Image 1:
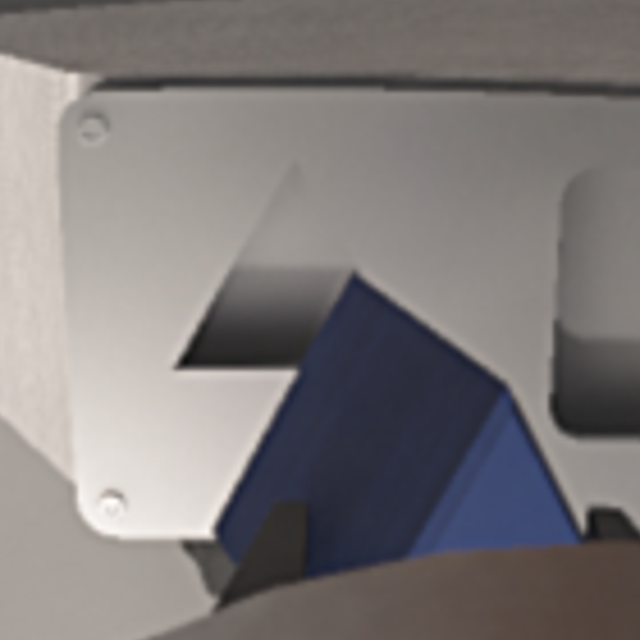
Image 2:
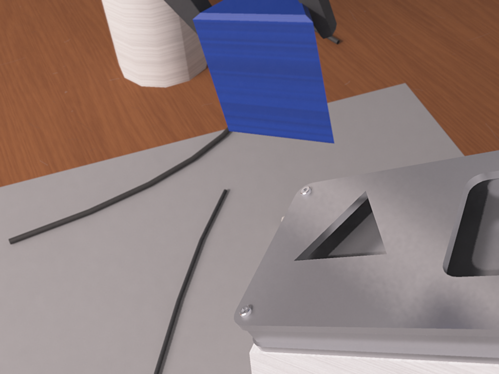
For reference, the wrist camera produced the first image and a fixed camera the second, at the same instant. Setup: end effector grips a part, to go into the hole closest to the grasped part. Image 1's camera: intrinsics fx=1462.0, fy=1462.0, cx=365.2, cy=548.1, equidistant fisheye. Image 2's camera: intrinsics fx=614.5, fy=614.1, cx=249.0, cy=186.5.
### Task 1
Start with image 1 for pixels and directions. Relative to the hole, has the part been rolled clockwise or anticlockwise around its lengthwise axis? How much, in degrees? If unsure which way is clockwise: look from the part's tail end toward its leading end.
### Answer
0.6° clockwise

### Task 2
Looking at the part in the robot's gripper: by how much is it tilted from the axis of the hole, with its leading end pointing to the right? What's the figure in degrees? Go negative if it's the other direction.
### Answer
-21.8

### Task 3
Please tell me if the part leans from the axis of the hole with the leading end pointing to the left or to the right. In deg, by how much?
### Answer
21.8° left
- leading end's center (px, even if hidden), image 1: [345, 429]
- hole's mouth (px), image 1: [294, 302]
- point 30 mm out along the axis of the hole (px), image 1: [283, 369]
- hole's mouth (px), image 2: [347, 234]
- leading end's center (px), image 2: [292, 119]
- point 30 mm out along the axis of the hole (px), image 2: [304, 171]
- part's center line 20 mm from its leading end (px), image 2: [279, 62]
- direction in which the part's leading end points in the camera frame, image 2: [0.23, 0.70, 0.67]
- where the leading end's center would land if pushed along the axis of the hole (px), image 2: [367, 232]
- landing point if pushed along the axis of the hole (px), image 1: [350, 304]
